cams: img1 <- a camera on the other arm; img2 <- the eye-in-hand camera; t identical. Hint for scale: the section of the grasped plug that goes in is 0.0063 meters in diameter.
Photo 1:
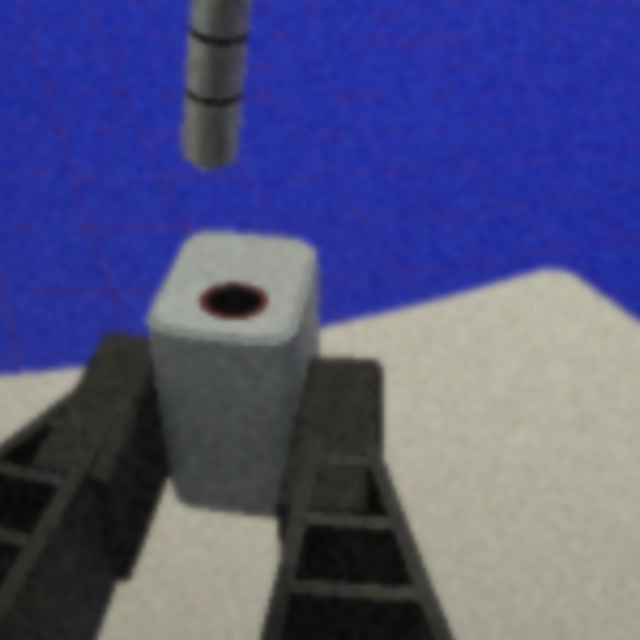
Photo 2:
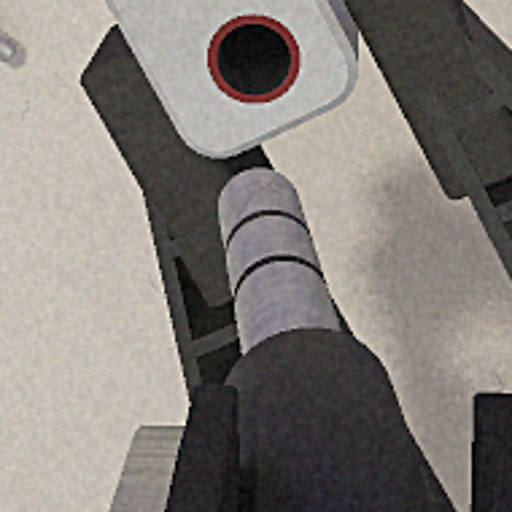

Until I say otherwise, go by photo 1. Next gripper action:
Swing the grasped plug's tail end 6° to the left and 7° away from the viewer, pivoting on its leading end. Shift the grasped plug 1.8 mm to the right and 4.8 mm away from the viewer. Then push it straight in.
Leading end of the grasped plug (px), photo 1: (208, 159)
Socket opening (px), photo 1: (233, 301)
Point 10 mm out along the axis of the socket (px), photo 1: (228, 236)
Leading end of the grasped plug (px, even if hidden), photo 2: (257, 202)
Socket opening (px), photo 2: (253, 59)
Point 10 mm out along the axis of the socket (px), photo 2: (245, 91)
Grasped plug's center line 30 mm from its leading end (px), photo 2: (307, 406)
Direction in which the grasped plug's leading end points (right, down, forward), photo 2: [-0.05, -0.27, 0.96]
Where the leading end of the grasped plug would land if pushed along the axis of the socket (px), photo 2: (274, 108)
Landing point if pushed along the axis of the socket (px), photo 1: (221, 323)
